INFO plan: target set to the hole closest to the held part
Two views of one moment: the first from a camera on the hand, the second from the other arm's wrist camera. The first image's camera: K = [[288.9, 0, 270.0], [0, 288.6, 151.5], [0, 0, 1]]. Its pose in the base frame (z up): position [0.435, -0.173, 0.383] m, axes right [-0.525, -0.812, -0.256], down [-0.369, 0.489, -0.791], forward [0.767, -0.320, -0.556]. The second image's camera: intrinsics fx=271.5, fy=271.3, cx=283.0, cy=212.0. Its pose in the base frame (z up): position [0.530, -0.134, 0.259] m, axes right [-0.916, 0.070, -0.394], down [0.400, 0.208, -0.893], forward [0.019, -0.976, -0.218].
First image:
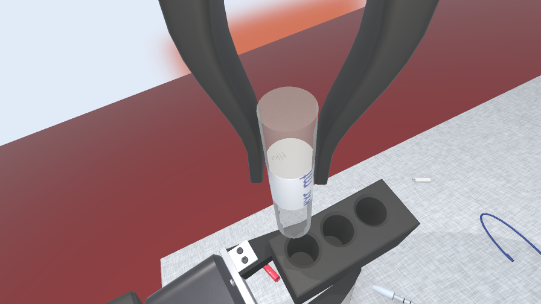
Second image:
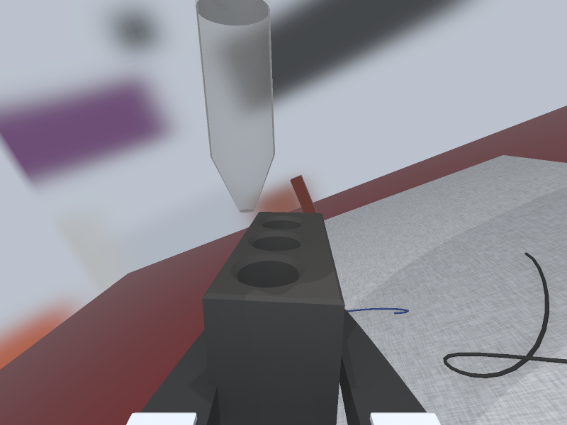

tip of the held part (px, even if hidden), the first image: [294, 232]
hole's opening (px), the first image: [303, 248]
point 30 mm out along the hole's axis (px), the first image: [304, 233]
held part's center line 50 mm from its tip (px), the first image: [292, 194]
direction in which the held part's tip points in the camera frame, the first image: [0.09, 0.58, 0.81]
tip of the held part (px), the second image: [246, 210]
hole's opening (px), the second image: [268, 268]
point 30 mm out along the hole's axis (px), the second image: [267, 179]
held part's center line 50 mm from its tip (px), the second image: [234, 25]
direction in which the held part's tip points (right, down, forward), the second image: [0.03, 0.97, 0.26]
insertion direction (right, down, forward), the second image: [-0.01, 0.97, 0.25]
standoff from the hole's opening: 20.7 mm
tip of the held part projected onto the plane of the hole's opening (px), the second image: [248, 272]
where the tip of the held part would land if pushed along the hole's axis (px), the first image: [294, 242]
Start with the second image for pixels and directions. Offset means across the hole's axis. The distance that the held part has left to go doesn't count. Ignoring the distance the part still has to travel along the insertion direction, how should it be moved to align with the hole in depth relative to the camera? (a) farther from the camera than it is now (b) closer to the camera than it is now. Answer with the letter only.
a
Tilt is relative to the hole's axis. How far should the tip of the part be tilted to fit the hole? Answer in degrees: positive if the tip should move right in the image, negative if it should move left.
-2°
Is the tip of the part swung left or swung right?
It's swung right.
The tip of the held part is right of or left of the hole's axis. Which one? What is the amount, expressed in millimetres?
left, 6.5 mm
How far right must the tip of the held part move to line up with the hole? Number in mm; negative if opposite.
6.5
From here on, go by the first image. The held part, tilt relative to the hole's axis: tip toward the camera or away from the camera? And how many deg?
toward, 1 deg
